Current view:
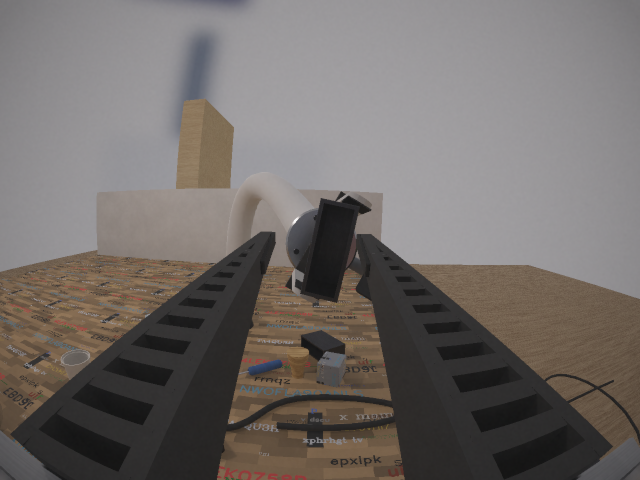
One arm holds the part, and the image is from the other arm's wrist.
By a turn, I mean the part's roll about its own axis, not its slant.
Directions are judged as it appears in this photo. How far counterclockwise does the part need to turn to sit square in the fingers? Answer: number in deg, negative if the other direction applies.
-17.4

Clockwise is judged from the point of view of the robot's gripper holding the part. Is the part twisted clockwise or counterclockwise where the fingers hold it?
Clockwise

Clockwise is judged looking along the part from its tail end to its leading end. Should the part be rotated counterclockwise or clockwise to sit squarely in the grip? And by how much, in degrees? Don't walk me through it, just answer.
Counterclockwise, 17.4 degrees
